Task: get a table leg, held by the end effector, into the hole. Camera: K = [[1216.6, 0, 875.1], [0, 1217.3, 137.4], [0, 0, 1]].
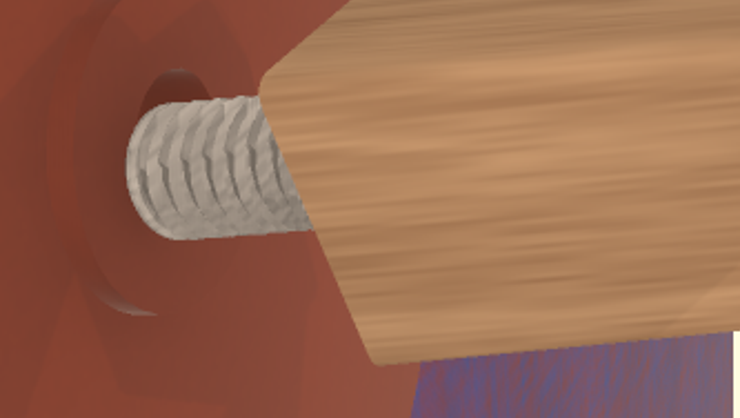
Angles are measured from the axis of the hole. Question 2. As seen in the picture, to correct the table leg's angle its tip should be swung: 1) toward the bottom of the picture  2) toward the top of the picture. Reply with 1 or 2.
2
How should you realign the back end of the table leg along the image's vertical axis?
Tilt it down
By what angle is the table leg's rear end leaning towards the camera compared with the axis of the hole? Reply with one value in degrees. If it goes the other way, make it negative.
10
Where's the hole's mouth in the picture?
[179, 145]
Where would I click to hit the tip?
[174, 171]
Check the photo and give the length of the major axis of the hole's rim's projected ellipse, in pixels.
154
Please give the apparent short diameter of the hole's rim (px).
84
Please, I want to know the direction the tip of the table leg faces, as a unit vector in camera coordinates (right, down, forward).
[-0.99, 0.08, 0.14]
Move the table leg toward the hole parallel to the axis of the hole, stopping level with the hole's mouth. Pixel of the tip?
[159, 171]
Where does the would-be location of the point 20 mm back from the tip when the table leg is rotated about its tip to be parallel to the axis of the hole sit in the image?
[461, 175]
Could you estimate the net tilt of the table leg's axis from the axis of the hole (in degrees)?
11
